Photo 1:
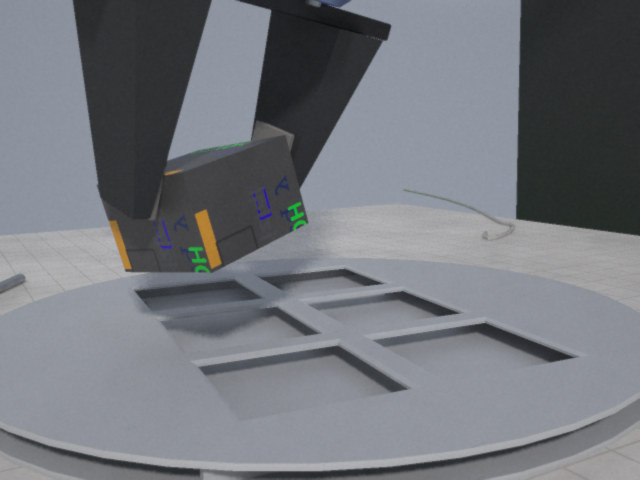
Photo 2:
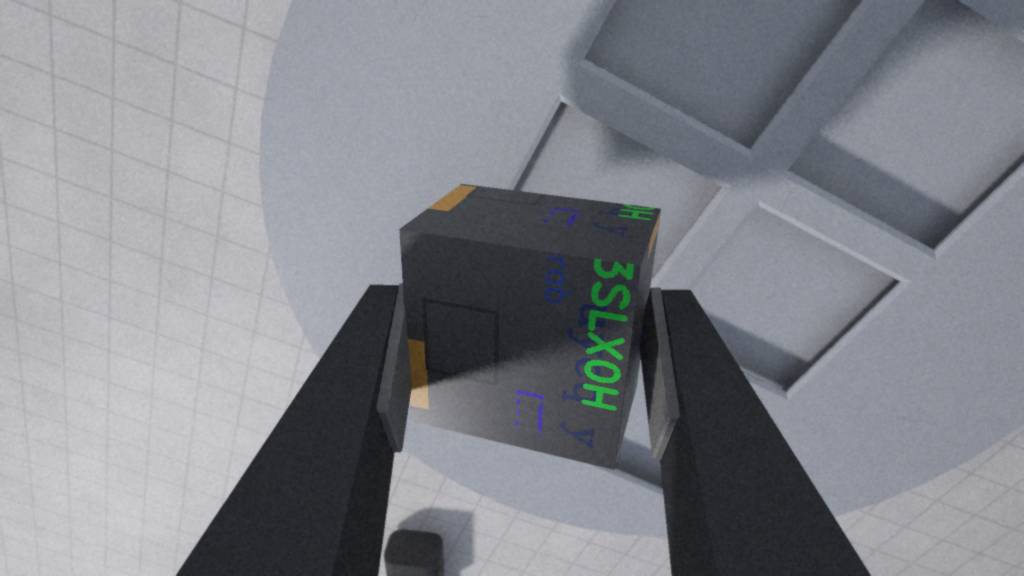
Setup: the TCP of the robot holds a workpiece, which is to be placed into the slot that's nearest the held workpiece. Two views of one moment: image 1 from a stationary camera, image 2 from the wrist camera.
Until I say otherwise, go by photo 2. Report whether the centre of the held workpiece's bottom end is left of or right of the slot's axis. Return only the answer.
Left

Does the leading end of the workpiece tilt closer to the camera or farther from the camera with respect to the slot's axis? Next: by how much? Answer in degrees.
Farther, 7 degrees

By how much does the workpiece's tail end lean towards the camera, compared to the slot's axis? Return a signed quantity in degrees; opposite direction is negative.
+7

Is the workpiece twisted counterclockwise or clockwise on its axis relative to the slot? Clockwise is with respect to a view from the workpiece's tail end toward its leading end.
Counterclockwise

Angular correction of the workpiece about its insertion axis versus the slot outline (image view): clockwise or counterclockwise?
clockwise

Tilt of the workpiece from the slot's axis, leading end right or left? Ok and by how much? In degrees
Right, 12 degrees

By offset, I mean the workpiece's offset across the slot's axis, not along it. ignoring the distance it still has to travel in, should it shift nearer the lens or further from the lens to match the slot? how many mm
nearer the lens, 2.9 mm
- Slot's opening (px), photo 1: (237, 324)
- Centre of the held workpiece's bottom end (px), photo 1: (217, 247)
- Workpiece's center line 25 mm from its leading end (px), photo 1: (195, 174)
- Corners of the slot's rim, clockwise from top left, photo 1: (158, 317), (276, 302), (324, 331), (187, 351)
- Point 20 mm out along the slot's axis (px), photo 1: (234, 267)
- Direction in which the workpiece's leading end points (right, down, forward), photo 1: [0.24, 0.94, 0.24]
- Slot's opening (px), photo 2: (596, 220)
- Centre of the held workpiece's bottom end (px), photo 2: (551, 287)
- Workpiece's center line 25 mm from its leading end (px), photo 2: (518, 340)
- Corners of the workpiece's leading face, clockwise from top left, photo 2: (461, 183), (661, 208), (637, 385), (463, 350)
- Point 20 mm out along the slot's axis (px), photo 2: (597, 258)
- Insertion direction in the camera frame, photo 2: [0.10, -0.54, 0.84]
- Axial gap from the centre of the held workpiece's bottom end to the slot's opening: 2.88 cm
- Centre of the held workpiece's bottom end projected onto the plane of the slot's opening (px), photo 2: (556, 229)
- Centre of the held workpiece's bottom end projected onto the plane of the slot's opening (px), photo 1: (221, 332)

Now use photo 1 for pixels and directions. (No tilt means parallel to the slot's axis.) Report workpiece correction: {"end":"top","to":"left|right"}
{"end":"top","to":"right"}
